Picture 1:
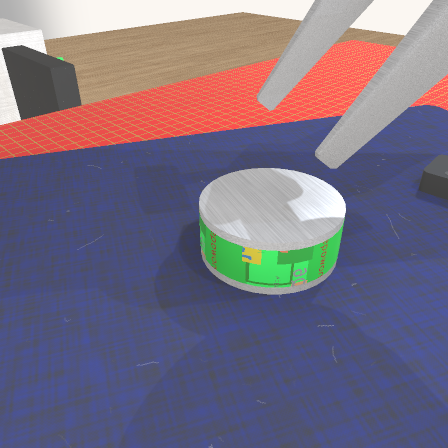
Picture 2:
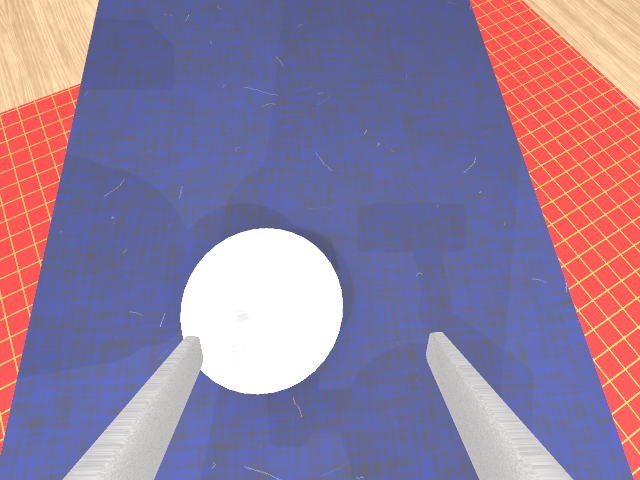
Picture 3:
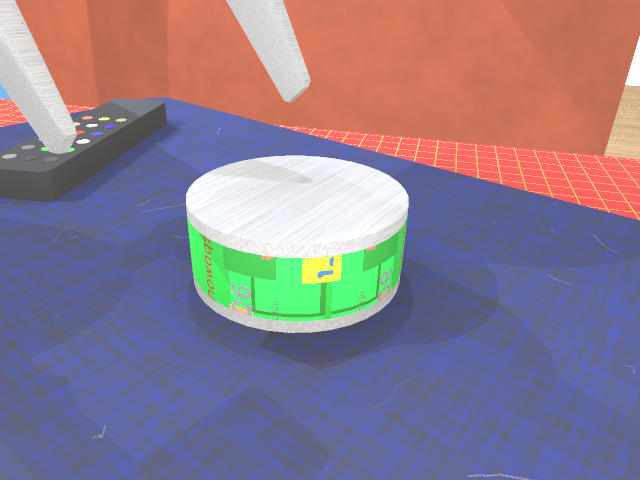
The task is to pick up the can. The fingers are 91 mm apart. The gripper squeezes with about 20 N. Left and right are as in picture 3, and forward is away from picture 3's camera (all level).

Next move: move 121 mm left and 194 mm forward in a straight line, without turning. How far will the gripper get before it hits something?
All the way
